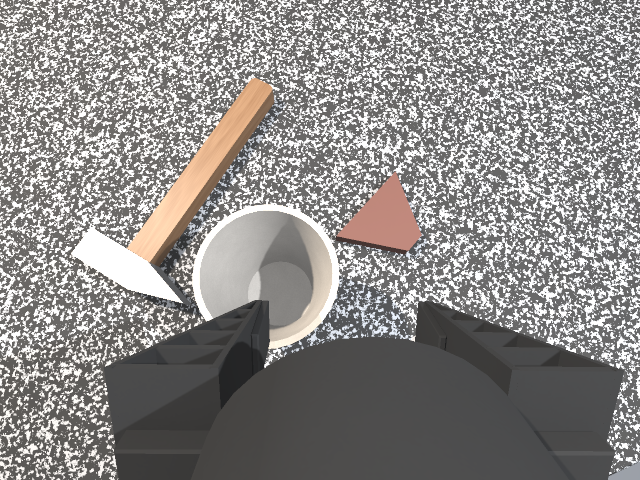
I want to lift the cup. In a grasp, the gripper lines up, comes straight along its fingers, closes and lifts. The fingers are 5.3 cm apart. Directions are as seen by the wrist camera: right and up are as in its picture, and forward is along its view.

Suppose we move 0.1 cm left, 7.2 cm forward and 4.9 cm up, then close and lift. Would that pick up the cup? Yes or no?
No
